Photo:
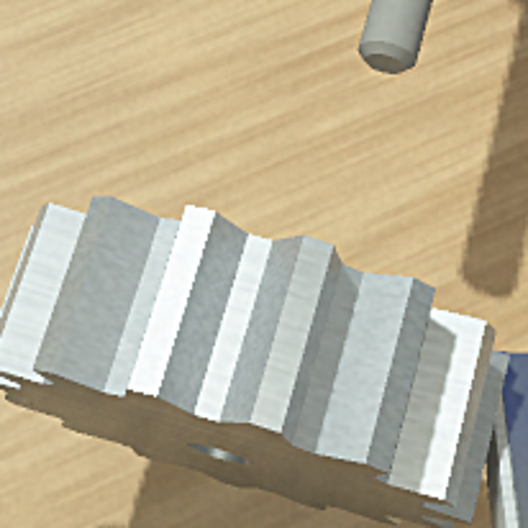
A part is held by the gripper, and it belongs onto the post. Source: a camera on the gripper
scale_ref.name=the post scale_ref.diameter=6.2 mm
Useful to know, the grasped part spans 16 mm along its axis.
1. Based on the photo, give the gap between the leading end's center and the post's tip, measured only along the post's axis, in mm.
27.2
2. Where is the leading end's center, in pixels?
(265, 298)
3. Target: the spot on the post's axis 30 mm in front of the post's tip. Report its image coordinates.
(309, 337)
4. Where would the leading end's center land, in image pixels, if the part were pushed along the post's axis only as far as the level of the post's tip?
(335, 57)
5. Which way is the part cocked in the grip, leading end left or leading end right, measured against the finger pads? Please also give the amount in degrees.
15 deg right
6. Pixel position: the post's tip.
(384, 64)
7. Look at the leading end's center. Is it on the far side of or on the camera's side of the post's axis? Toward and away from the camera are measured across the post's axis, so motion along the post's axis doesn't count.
Far side
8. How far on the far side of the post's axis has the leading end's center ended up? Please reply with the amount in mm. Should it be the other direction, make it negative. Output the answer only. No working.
1.5
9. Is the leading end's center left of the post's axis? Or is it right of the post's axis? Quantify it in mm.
5.2 mm left
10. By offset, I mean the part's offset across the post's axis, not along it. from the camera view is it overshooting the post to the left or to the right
to the left
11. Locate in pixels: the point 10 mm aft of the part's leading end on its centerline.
(236, 395)
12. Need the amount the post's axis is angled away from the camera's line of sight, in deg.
65
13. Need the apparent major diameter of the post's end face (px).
41
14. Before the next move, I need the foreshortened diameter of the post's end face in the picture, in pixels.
18
